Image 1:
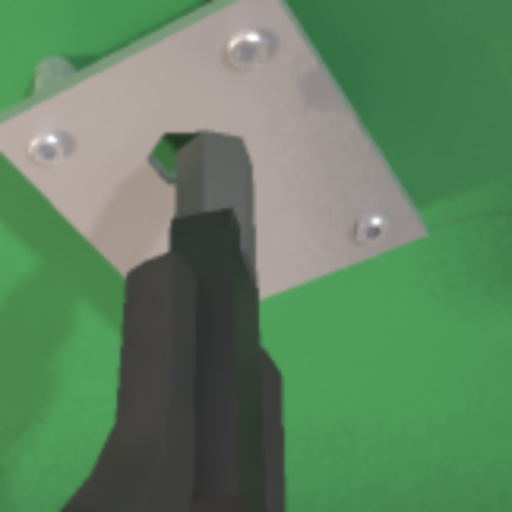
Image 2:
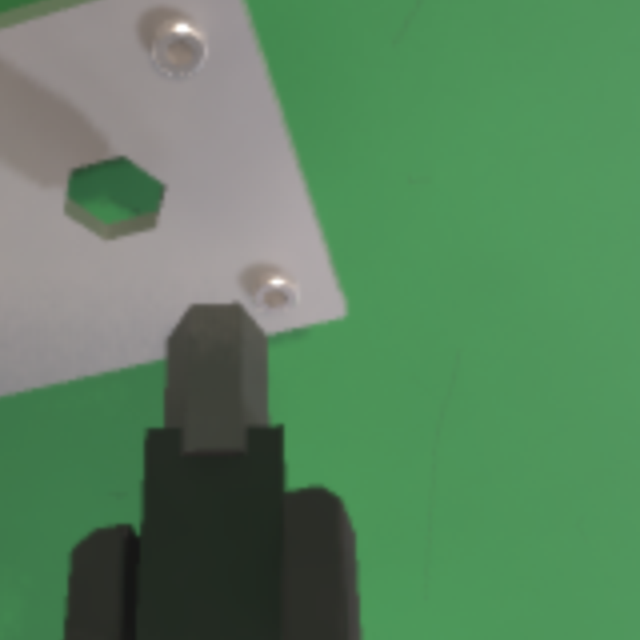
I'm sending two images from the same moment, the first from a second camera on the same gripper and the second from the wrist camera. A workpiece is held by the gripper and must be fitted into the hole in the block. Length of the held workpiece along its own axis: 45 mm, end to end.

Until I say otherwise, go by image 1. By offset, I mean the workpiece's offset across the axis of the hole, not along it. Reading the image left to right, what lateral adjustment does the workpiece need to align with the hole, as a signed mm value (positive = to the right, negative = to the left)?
-3.3 mm
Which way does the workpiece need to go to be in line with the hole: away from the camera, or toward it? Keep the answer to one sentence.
It needs to go away from the camera.
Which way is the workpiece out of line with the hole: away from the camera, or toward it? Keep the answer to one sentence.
It is out of line toward the camera.
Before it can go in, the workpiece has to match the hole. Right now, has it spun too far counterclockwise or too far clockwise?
clockwise
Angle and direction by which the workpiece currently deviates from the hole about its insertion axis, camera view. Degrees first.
16° clockwise
